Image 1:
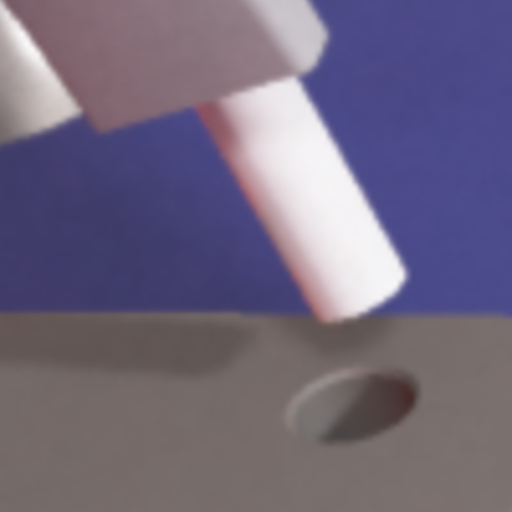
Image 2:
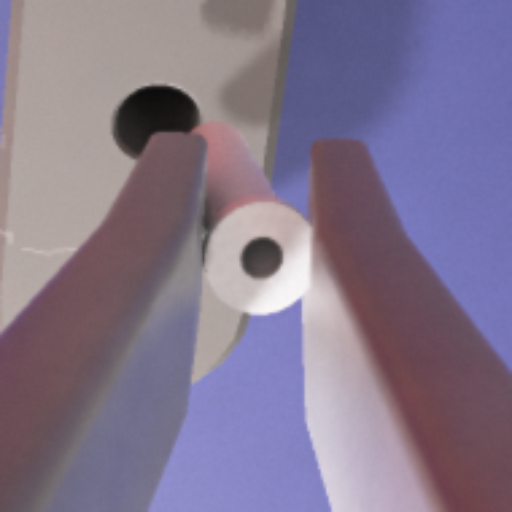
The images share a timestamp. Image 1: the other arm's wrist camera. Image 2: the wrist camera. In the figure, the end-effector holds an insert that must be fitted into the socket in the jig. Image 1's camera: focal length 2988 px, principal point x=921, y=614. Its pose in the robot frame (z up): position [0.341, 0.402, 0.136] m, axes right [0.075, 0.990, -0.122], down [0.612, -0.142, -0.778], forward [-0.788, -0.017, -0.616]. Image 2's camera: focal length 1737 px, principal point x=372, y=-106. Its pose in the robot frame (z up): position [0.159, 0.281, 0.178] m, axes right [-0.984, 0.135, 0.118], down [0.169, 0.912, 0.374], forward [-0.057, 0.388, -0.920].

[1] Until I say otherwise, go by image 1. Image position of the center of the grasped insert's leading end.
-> x=360, y=294

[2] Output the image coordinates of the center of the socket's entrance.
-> x=352, y=404

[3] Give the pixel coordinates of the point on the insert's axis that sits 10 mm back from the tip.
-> x=286, y=165

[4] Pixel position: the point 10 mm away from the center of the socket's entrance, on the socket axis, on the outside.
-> x=315, y=276

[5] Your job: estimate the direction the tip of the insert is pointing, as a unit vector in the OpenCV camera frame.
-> [0.39, 0.78, 0.49]

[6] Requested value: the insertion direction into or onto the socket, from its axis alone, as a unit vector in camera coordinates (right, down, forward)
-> [0.12, 0.78, 0.62]

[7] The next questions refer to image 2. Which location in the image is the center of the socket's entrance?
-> x=158, y=124

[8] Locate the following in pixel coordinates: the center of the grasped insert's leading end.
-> x=214, y=155

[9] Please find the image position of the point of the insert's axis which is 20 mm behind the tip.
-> x=241, y=213

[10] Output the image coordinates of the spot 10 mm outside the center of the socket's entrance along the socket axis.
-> x=158, y=178

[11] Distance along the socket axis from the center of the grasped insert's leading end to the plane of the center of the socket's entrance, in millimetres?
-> 5 mm

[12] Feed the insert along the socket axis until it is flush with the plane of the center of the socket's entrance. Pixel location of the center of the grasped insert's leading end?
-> x=212, y=127

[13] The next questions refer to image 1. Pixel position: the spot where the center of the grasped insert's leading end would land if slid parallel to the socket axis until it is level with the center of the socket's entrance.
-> x=378, y=359

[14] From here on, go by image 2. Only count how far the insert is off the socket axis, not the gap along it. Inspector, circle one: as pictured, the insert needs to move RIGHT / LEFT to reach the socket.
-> Left

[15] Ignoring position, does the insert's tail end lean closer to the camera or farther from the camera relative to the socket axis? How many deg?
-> 16° closer

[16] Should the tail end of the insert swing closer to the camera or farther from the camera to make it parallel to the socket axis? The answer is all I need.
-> Farther

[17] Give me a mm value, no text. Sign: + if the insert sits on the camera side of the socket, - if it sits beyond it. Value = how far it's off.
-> -1

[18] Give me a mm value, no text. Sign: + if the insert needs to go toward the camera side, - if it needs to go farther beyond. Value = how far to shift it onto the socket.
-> 1

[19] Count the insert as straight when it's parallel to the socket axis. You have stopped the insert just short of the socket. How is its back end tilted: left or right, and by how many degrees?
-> Right, 5°

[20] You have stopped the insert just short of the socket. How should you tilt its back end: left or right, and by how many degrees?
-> Left, 5°

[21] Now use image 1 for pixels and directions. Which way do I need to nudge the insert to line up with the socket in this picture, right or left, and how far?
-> Left, 2 mm

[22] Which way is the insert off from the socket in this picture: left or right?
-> right

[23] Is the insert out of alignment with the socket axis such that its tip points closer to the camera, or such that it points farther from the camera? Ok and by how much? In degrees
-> 11° closer

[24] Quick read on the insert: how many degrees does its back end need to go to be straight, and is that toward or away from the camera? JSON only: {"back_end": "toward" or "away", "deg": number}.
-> {"back_end": "toward", "deg": 11}
